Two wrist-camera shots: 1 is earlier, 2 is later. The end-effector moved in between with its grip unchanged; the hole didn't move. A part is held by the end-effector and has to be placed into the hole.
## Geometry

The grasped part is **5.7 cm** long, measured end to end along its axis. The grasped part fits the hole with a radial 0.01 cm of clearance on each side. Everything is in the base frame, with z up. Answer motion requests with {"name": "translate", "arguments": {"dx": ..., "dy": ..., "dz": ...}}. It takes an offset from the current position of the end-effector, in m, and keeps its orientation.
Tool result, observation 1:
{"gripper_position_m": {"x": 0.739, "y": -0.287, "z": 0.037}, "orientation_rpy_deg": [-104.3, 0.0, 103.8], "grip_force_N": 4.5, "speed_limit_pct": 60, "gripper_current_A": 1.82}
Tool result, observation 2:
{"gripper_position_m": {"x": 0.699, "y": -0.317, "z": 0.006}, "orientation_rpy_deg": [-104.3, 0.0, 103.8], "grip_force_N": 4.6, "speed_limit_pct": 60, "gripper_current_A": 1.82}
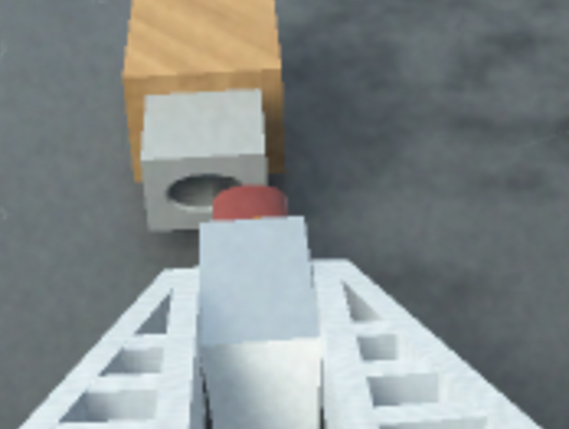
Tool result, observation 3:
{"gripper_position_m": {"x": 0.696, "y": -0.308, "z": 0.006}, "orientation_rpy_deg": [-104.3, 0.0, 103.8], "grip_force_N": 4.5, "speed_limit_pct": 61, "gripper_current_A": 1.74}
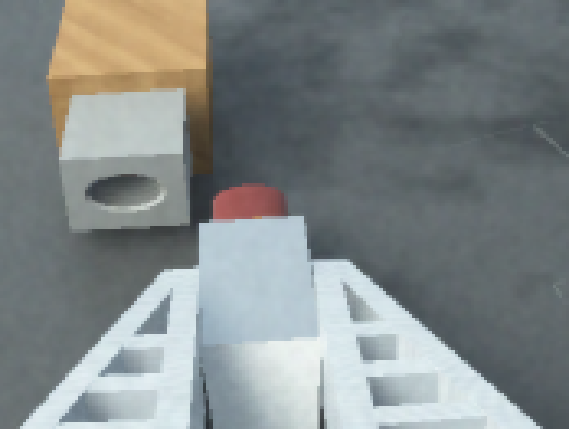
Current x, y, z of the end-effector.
{"x": 0.696, "y": -0.308, "z": 0.006}
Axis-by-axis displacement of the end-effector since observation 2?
{"x": -0.003, "y": 0.009, "z": 0.000}
